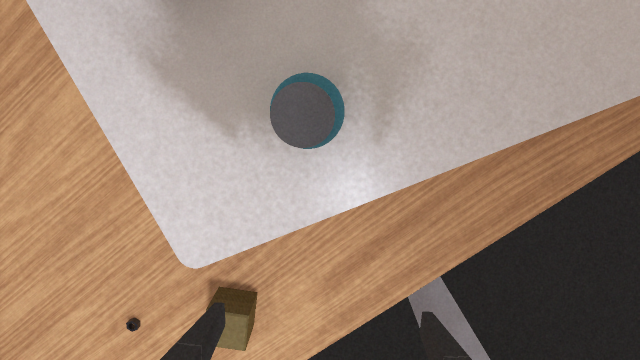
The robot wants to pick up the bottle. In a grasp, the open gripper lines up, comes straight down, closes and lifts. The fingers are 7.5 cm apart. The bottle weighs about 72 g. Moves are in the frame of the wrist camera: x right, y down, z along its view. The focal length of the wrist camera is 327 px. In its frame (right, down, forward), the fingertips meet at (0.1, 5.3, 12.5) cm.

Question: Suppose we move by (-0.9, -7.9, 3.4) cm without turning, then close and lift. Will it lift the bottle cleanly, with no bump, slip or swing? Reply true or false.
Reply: true

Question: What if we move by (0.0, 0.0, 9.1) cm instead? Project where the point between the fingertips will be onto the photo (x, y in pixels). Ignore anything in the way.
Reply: (321, 259)

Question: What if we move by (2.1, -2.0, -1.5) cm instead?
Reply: (385, 276)

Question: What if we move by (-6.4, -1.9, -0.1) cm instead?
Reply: (152, 268)
